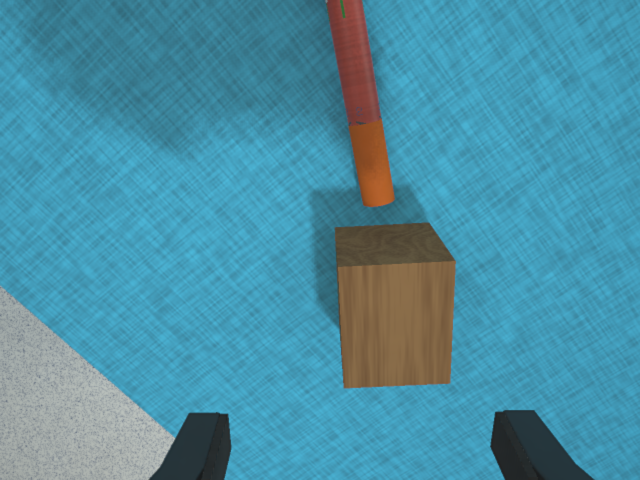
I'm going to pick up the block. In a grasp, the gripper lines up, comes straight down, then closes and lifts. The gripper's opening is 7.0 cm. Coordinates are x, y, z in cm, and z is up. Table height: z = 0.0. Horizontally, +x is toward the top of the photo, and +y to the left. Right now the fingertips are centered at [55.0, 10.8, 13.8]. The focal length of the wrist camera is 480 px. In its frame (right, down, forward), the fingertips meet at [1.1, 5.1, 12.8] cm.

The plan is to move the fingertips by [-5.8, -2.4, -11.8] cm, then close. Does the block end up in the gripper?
No
